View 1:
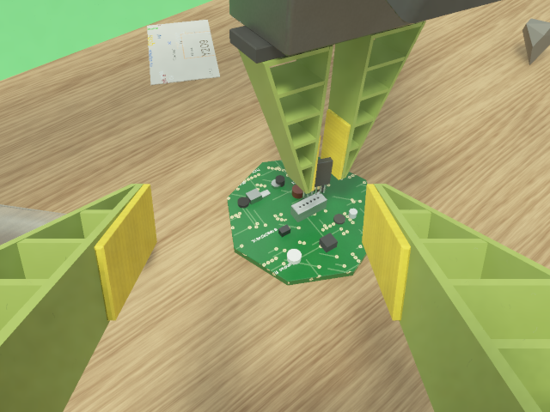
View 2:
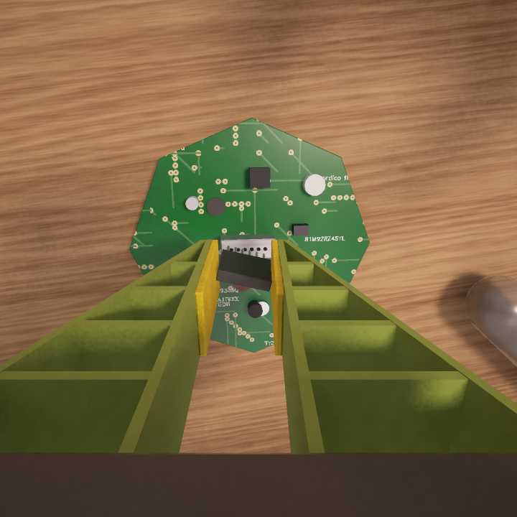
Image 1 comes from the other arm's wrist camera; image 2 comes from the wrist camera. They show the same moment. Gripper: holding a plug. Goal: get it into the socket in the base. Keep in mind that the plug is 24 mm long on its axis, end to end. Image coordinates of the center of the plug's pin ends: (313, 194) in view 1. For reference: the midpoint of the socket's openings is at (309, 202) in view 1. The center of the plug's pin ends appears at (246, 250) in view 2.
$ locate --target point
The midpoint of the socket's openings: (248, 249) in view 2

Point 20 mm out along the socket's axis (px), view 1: (311, 179)
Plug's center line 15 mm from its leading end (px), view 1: (316, 174)
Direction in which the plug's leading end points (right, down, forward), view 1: [-0.03, 0.72, 0.69]
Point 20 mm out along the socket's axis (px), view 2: (252, 265)
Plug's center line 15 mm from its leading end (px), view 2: (244, 268)
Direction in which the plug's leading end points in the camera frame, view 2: [0.00, -0.39, 0.92]
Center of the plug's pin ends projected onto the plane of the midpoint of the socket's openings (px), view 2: (244, 245)
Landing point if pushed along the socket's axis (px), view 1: (312, 203)
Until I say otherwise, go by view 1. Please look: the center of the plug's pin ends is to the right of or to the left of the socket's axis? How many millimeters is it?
2.1 mm right
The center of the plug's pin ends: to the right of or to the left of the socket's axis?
Right
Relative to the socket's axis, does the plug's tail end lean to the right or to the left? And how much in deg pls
0 degrees
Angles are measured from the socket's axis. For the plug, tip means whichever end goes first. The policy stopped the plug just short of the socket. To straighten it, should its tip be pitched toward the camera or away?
Its tip should be pitched away from the camera.
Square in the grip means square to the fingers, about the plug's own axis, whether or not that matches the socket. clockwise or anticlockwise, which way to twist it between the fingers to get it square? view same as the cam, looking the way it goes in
anticlockwise
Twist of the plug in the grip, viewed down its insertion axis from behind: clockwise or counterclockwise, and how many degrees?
Clockwise 13°
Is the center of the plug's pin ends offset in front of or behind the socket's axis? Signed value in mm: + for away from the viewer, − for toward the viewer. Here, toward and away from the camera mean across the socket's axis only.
-0.5
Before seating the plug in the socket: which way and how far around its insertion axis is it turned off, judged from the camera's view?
clockwise 13°
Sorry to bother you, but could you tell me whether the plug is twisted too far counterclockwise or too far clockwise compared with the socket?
Clockwise
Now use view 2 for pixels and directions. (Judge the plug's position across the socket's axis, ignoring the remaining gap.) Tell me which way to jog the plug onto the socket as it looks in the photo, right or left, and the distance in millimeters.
Right, 0.8 millimeters
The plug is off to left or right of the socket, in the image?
Left
